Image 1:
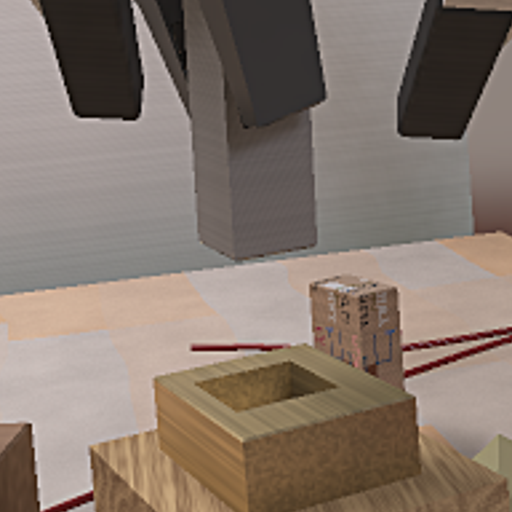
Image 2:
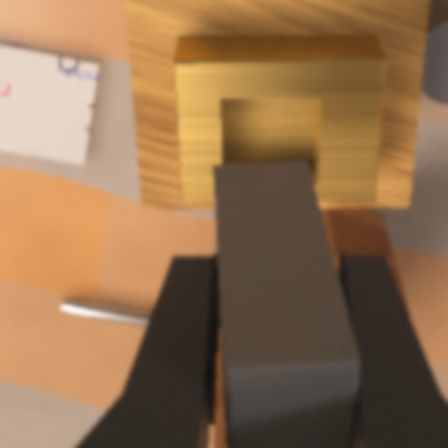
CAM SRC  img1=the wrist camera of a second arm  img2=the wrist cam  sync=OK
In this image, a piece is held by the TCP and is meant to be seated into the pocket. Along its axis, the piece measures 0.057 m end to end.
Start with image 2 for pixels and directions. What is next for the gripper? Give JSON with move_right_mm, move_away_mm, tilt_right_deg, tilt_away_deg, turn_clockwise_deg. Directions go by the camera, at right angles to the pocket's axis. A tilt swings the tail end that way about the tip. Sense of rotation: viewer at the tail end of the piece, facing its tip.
{"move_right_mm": 2.9, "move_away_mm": 2.2, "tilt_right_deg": -4, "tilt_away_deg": 0, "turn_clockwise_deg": 0}
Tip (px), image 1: (257, 245)
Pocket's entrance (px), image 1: (265, 385)
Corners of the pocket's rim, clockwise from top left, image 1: (192, 383), (290, 360), (340, 386), (236, 412)
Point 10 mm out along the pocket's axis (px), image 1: (261, 338)
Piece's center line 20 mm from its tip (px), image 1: (251, 151)
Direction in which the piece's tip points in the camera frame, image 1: [0.05, 0.99, 0.15]
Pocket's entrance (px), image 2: (270, 142)
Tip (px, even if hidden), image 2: (260, 201)
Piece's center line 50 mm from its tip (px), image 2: (286, 380)
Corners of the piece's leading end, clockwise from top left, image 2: (216, 165), (303, 162), (301, 234), (218, 238)
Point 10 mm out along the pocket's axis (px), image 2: (271, 163)
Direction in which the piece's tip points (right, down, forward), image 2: [-0.08, -0.47, 0.88]
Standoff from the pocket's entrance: 29 mm
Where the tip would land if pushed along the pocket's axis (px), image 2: (258, 135)
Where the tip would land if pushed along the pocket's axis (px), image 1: (268, 379)
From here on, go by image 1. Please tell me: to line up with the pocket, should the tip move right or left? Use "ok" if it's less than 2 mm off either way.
ok
